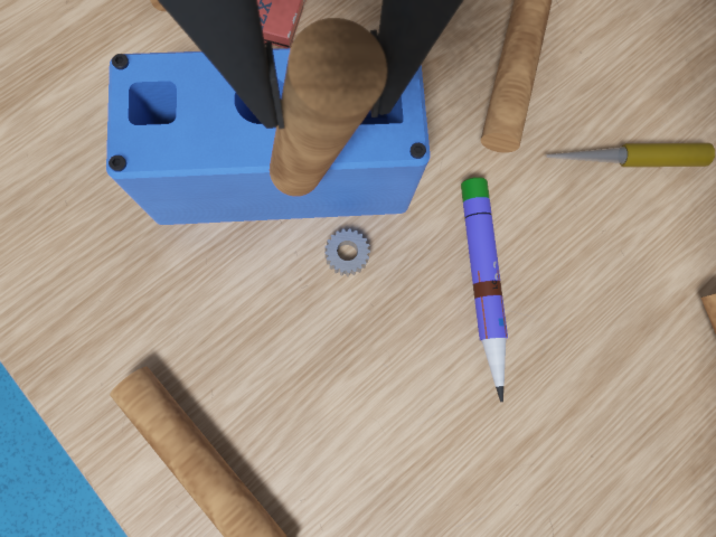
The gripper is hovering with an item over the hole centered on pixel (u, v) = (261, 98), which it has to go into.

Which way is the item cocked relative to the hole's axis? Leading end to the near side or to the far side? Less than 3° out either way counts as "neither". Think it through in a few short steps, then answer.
Leading end at (295, 170)
50 mm back along its center line: (309, 137)
If it were straight, that would be at (286, 106)
The difference has a component of 32.6 px to the near side
At about 3.09 px/mm, that's 32.6 / 3.09 = 10.6 mm
Its top leans asin(10.6 / 50) = 12° that way, so its leading end points to the far side
So: far side
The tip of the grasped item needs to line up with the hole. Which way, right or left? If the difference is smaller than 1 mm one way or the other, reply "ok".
left
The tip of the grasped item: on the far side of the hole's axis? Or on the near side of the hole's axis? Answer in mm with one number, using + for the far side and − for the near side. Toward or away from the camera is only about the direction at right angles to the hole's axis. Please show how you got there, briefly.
Leading end at (295, 170), hole at (261, 98)
Gap along the axis ≈ 10.2 mm
Pushed straight in, it lands at (297, 180)
Its miss has a component of 85.8 px to the near side
Scale that way ≈ 2.27 px/mm
Offset = 85.8 / 2.27 = 37.8 mm
So: -37.8
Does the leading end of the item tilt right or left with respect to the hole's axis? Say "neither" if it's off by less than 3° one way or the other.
left
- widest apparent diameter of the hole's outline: 55 px
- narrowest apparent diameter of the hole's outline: 50 px
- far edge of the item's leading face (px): (291, 144)
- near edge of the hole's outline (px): (266, 124)
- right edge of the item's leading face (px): (321, 166)
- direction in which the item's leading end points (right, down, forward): [-0.17, 0.02, 0.98]
